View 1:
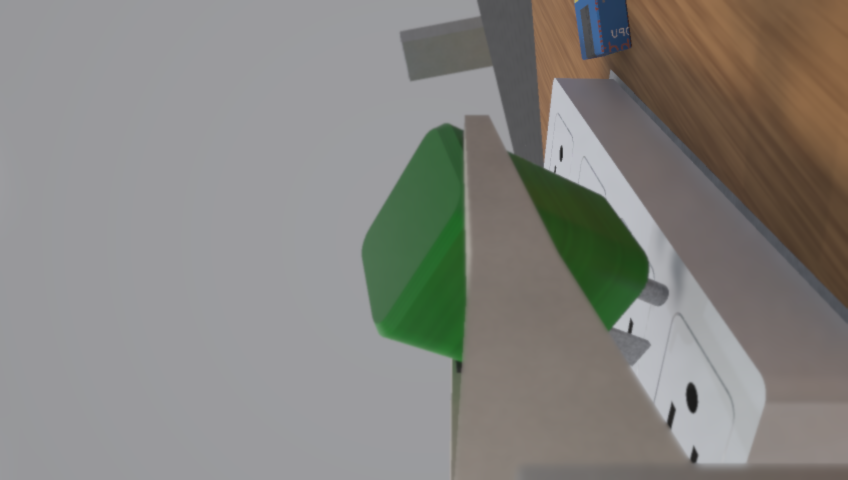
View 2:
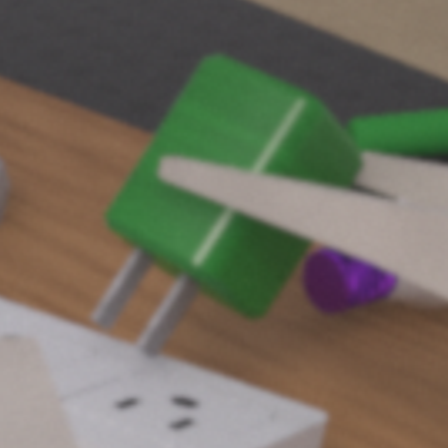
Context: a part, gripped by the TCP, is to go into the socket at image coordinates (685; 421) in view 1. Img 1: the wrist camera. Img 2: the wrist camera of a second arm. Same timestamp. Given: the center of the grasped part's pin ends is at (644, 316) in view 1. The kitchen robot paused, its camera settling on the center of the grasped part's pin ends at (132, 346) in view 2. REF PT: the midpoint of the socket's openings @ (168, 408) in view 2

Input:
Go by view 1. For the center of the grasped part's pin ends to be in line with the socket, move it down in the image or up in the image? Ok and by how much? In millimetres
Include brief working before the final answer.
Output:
Tip at (644, 316), socket at (685, 421)
Gap along the axis ≈ 5.0 mm
Pushed straight in, it lands at (667, 316)
Its miss has a component of 104.6 px up in the image
Scale that way ≈ 4.98 px/mm
Offset = 104.6 / 4.98 = 21.0 mm
=> down, 21.0 mm

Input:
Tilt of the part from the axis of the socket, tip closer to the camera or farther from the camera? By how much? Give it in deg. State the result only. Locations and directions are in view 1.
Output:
farther, 26°

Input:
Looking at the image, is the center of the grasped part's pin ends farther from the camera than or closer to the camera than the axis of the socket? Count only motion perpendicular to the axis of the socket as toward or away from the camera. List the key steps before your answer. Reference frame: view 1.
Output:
View 1: tip at (644, 316), socket at (685, 421)
View 2: tip at (132, 346), socket at (168, 408)
Let g be the gap along the axis, d the offset away from view 1's camera, and s the offset downward in view 1
s ≈ -21.0 mm
In view 1 it looks 6.5 mm out along the axis: 0.93 g + 0.36 d + 0.03 s = 6.5
In view 2 it looks -9.7 mm across the axis (right is positive): -0.99 d + 0.15 s = -9.7
Solving: g = 5.1 mm, d = 6.6 mm
=> farther

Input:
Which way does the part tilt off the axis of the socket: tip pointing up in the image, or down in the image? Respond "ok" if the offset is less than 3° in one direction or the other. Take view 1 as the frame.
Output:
down

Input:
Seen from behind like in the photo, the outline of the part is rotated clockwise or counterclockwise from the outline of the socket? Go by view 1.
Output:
clockwise
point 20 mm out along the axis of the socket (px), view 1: (585, 421)
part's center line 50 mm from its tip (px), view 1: (444, 238)
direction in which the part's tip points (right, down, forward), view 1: [0.85, 0.33, 0.41]
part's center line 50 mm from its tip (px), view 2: (267, 140)
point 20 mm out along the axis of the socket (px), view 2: (186, 312)
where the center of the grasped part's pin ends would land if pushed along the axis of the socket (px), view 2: (128, 368)

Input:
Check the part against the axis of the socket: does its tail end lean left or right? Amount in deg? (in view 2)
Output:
right, 23°

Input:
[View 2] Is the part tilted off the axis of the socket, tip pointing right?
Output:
no

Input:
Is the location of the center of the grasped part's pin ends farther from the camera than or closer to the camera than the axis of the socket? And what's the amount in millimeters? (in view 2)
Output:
farther, 19.9 mm

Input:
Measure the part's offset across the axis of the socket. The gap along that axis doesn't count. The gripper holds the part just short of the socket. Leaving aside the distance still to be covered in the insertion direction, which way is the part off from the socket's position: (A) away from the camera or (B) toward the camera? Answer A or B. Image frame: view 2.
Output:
A
